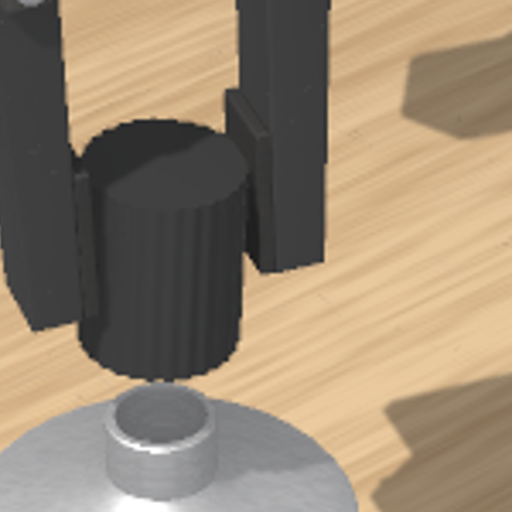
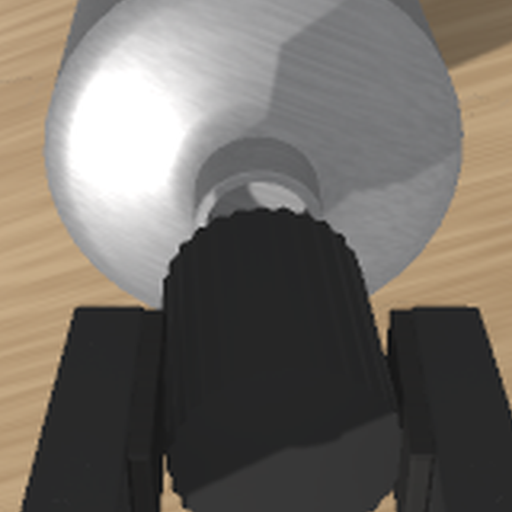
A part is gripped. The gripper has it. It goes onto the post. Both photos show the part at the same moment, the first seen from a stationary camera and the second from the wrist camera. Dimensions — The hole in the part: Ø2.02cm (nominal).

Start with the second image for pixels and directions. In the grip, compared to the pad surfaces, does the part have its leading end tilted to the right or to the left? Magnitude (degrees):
Left, 4.5°
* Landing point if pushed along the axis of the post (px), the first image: x=160, y=414
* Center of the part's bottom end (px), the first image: x=158, y=333
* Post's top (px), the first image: x=161, y=415
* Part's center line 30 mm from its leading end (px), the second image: x=285, y=450
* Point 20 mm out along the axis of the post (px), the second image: x=264, y=312
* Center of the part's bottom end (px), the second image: x=263, y=293
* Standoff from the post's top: 16 mm
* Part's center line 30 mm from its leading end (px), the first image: x=163, y=174
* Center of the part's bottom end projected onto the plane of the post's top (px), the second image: x=258, y=227
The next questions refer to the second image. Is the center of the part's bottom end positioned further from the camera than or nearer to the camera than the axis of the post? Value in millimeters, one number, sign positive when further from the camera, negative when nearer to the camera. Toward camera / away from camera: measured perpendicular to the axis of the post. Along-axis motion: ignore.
0
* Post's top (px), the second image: x=259, y=229
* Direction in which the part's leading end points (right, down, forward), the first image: [-0.08, 0.79, 0.61]
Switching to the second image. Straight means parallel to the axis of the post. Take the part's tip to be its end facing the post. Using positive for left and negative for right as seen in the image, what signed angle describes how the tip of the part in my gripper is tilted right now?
2.6°
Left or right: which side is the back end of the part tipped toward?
Right
